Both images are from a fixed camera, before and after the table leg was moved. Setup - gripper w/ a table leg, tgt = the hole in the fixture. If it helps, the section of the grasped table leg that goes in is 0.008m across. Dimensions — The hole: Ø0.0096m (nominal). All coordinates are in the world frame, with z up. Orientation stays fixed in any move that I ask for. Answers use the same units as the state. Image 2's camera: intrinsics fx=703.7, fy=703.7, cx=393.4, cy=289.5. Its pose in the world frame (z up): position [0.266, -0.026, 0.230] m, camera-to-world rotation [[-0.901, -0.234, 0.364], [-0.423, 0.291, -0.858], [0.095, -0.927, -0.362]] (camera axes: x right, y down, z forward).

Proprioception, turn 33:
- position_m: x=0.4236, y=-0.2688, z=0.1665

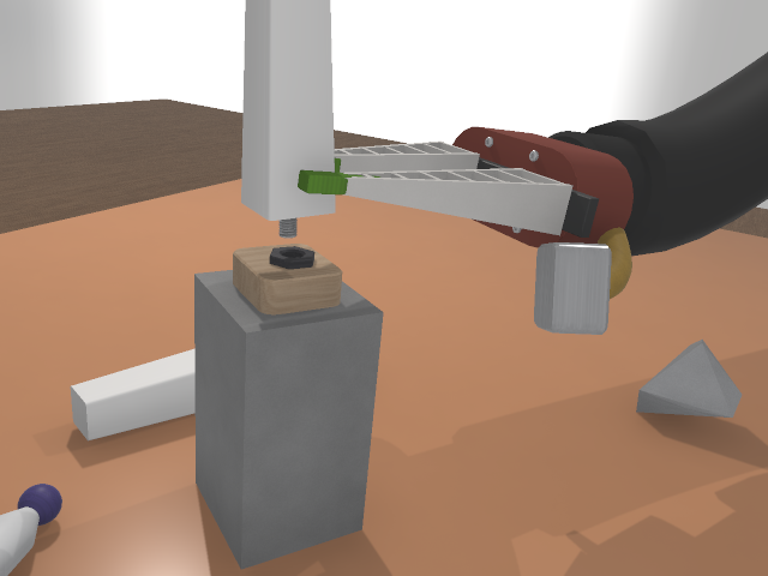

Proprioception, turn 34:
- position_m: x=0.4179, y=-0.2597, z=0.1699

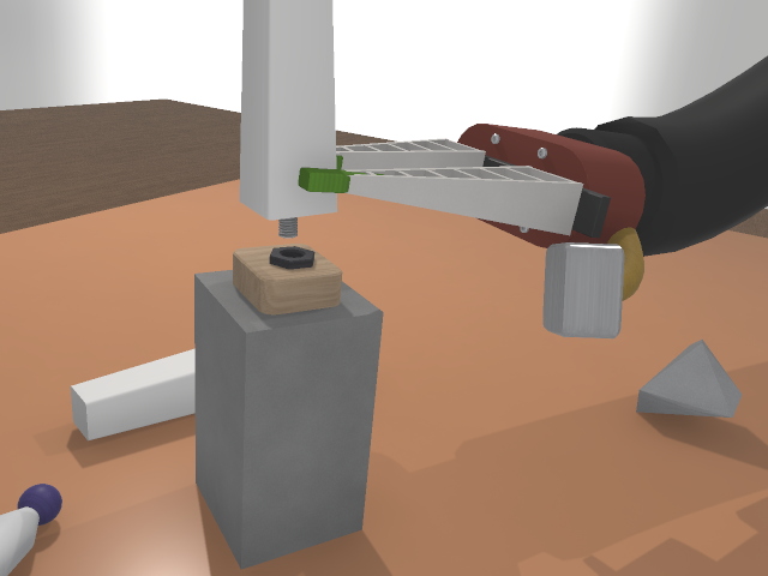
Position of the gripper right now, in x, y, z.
x=0.4179, y=-0.2597, z=0.1699
